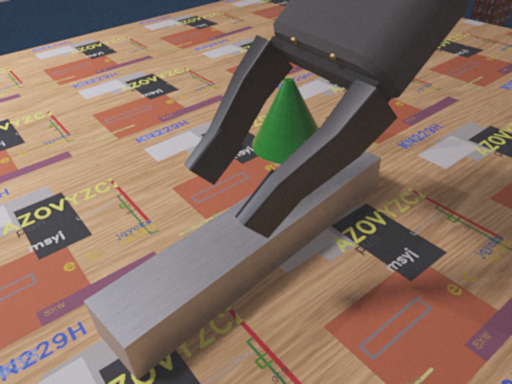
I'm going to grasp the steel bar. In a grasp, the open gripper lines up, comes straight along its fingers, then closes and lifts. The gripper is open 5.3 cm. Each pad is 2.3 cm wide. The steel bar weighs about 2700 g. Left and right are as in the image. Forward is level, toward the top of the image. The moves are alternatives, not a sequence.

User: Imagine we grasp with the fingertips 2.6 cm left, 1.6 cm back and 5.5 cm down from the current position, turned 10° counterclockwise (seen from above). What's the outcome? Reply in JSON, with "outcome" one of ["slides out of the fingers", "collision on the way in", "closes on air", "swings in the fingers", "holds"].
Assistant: {"outcome": "swings in the fingers"}

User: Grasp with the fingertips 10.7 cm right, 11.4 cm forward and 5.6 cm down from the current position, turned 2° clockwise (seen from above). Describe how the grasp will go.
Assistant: It slips out as the fingers close.

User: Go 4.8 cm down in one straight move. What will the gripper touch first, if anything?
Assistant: The steel bar
